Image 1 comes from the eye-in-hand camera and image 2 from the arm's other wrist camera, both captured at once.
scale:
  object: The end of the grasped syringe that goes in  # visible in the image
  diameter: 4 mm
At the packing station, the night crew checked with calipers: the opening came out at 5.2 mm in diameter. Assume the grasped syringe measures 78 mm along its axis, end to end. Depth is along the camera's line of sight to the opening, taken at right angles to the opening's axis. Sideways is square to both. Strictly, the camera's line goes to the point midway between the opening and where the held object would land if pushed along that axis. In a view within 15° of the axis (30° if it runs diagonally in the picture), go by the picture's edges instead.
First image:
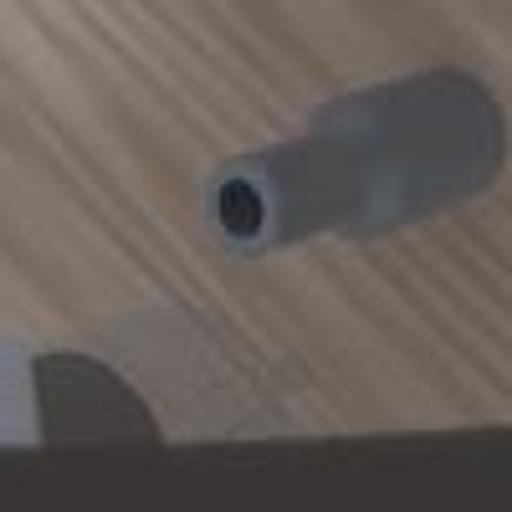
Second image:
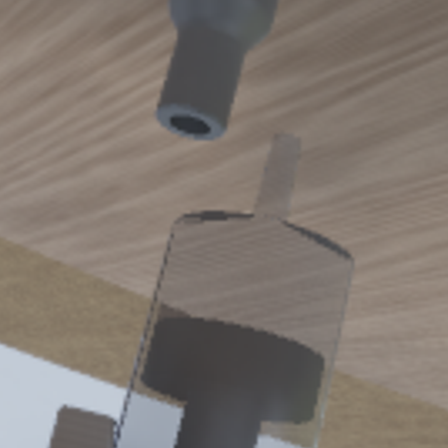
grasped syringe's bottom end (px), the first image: (297, 374)
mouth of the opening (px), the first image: (239, 209)
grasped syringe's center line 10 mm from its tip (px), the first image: (216, 411)
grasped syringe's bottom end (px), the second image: (287, 139)
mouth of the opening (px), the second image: (189, 125)
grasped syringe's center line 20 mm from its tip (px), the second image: (248, 309)
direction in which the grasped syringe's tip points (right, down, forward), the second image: [0.24, -0.87, 0.44]
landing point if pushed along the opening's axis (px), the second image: (292, 115)
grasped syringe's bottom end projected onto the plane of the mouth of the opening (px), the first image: (319, 363)
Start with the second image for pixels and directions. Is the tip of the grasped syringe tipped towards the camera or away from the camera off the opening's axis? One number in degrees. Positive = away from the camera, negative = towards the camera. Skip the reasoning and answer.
0
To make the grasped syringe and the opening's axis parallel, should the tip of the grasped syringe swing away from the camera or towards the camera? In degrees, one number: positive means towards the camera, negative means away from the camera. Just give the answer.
0
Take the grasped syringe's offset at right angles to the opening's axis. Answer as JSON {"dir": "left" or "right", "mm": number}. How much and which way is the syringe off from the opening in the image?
{"dir": "right", "mm": 11}
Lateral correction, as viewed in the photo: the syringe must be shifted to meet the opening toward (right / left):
Left
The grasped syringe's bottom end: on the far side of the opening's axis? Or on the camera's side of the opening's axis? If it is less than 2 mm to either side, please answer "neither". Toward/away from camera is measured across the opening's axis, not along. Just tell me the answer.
camera's side
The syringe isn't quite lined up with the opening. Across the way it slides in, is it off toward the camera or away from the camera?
toward
